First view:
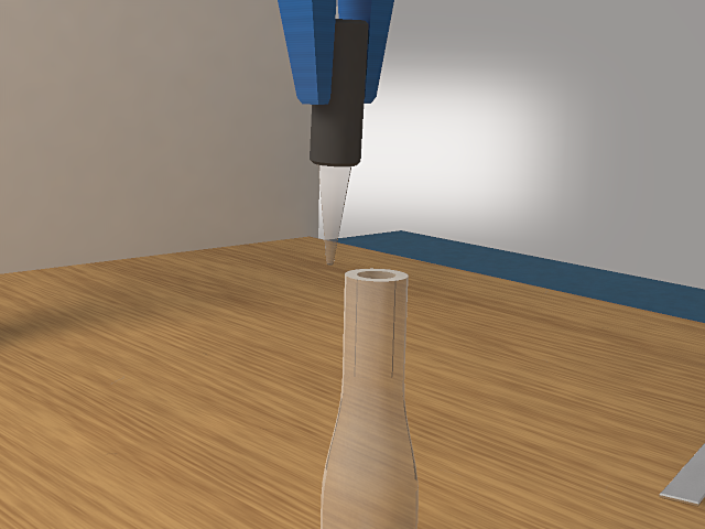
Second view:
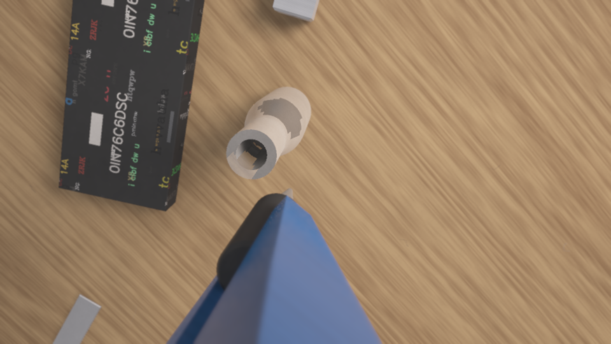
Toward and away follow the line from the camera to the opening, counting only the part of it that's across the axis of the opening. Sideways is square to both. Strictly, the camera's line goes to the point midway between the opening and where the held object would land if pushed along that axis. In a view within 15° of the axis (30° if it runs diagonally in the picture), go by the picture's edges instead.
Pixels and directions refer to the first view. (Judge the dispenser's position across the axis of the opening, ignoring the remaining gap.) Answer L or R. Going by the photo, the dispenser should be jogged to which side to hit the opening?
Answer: R
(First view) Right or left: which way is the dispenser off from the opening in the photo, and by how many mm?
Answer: Left, 13.4 mm
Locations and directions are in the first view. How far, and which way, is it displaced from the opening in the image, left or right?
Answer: 13.4 mm left
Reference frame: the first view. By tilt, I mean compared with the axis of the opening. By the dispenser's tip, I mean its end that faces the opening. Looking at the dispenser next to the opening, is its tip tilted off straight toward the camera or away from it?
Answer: Its tip is tilted off away from the camera.
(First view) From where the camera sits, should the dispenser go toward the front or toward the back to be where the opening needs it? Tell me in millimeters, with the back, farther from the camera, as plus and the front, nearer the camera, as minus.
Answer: -12.7 mm
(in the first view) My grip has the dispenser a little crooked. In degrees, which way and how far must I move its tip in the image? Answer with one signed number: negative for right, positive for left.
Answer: -1.6°
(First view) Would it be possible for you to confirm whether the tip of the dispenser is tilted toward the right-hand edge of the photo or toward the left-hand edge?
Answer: It is tilted toward the left-hand edge.
